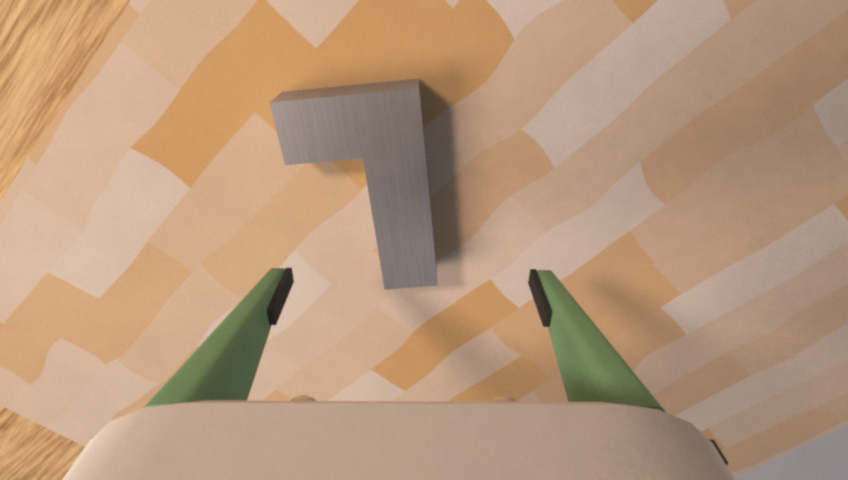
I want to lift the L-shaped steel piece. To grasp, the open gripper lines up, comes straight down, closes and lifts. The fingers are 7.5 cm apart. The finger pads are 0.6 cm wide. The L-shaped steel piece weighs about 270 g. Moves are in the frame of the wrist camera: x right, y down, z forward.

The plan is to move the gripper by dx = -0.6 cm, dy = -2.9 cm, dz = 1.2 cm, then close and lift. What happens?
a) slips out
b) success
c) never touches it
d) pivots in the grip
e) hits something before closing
c

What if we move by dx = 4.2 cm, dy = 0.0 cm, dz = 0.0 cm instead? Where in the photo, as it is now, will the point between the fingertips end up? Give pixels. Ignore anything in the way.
(543, 274)

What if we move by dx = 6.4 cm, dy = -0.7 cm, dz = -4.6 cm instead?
(696, 260)

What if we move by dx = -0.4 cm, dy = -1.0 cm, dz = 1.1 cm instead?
(400, 242)

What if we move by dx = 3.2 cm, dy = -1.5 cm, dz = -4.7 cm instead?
(552, 221)

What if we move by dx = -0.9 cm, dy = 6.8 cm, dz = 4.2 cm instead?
(391, 433)

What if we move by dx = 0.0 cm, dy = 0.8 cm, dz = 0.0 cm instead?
(411, 299)

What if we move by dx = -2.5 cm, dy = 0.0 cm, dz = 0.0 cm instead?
(334, 274)
